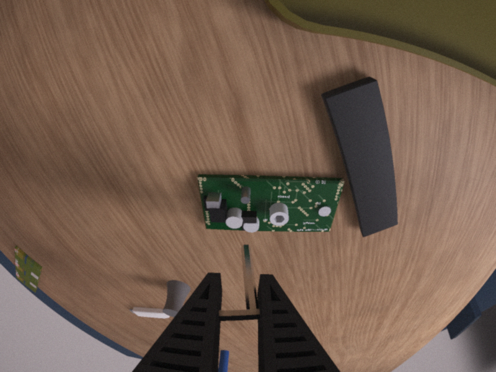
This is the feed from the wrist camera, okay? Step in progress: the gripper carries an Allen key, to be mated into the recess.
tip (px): (245, 247)
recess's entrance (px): (279, 219)
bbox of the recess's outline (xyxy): [274, 215, 284, 222]
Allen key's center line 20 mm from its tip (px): (249, 281)
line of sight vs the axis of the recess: 44°
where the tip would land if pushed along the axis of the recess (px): (246, 236)
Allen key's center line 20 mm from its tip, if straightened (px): (243, 283)
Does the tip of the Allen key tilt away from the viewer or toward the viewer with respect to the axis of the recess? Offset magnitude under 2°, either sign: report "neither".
away
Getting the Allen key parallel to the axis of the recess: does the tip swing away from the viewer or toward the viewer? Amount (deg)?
4° toward
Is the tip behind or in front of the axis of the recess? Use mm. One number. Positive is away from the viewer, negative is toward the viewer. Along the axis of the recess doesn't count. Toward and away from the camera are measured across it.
12
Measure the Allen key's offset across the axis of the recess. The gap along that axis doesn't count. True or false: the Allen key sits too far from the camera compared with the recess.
True
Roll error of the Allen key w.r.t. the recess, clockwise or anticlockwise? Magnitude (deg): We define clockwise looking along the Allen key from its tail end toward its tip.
Can't tell exactly from this view: somewhere between 11° clockwise and 21° anticlockwise. I'd look again from closer, or from another side.
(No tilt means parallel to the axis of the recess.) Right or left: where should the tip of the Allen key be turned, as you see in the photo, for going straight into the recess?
right
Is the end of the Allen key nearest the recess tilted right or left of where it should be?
left
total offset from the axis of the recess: 20 mm
